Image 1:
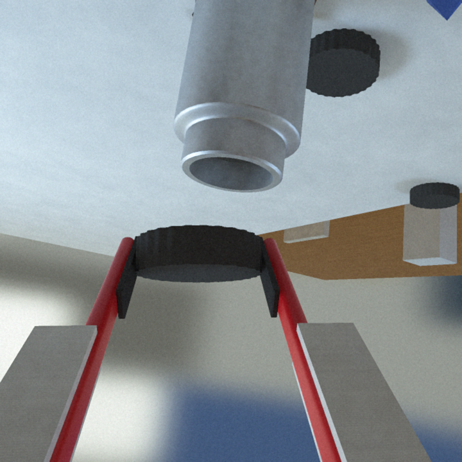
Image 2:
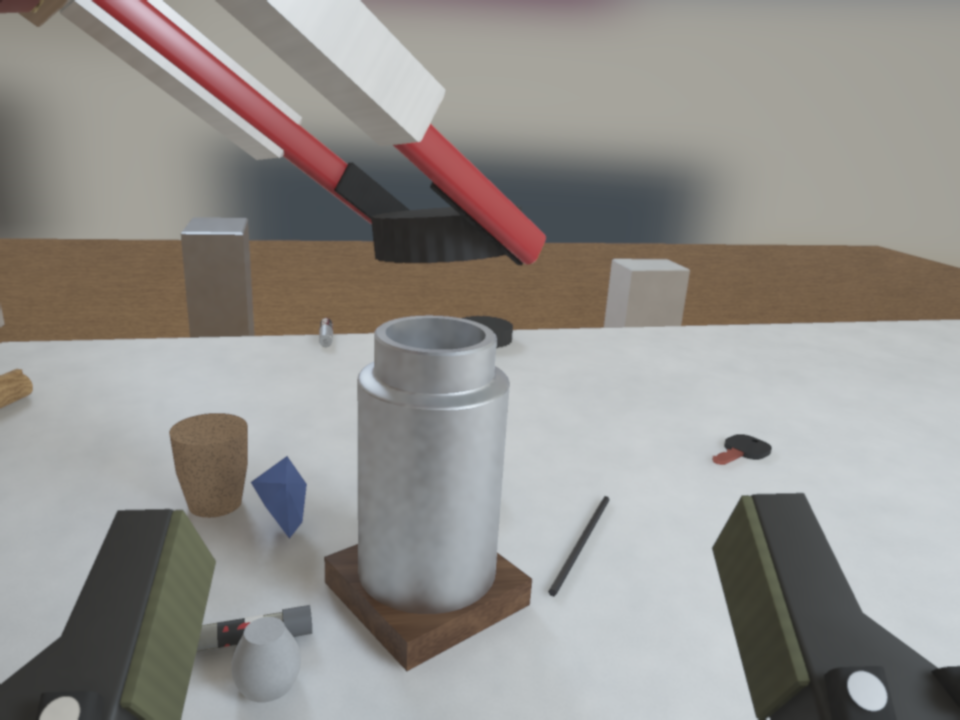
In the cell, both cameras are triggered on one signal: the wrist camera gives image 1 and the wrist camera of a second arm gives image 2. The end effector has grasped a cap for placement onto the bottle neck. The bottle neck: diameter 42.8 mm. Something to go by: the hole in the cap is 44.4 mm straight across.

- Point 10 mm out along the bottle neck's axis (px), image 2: (436,305)
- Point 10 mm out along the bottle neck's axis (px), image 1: (227,197)
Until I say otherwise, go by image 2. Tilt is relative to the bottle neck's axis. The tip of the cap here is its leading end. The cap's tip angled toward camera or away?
toward
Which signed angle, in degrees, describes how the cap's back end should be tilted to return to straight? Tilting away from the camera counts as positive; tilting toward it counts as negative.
-5°
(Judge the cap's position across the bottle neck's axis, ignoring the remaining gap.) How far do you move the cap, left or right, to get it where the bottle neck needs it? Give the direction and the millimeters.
4 mm left
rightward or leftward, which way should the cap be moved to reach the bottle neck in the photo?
leftward
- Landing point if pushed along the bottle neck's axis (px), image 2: (445,340)
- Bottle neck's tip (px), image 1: (231,175)
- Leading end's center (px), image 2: (449,252)
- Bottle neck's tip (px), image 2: (435,332)
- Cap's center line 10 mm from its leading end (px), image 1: (199,266)
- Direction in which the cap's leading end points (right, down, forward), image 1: [-0.01, -0.97, 0.25]
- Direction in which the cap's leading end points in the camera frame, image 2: [0.06, 0.96, 0.26]
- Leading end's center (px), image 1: (199,241)
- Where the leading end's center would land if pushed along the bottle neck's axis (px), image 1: (210,169)
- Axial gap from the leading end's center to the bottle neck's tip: 30 mm
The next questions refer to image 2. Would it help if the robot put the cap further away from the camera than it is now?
Yes
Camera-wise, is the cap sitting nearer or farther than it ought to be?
nearer
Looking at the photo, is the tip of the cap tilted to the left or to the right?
To the right.
